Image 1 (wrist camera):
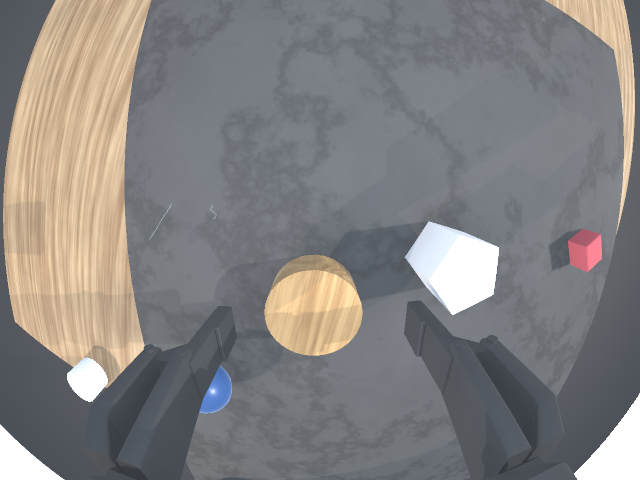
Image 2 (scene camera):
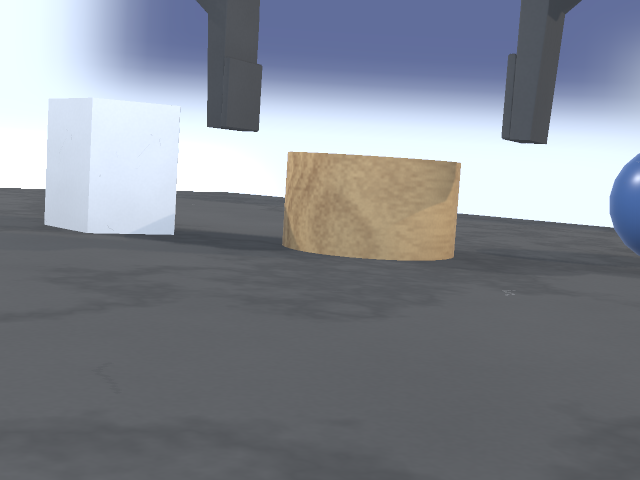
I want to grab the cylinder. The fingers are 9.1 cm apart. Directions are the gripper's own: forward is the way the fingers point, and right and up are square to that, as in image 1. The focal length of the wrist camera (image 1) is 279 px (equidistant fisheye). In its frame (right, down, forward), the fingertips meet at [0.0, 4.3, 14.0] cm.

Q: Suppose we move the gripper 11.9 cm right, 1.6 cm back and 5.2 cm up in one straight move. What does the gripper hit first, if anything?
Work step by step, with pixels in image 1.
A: Path of the gripper's tip: [320, 322] to [544, 225]
Height above the table: 3.5 cm to 5.1 cm
After 1.0 cm, a finger hits the pentagonal block at [441, 296].
Answer: The pentagonal block

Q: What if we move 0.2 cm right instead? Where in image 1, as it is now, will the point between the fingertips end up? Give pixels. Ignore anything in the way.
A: [323, 322]

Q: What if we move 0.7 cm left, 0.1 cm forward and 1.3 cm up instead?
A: [304, 300]
